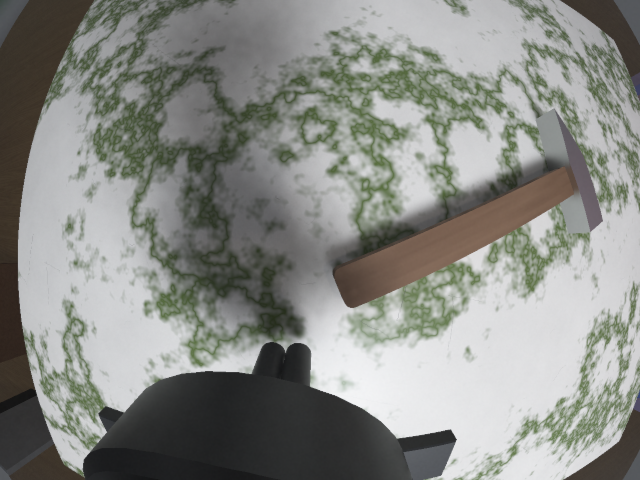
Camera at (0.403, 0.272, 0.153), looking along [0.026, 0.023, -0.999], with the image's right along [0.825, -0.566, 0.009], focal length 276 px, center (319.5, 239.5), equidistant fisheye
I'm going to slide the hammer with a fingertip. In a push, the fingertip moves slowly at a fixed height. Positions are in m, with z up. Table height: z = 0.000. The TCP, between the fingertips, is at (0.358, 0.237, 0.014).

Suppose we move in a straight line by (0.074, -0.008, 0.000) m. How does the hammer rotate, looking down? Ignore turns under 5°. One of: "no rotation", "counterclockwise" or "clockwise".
no rotation
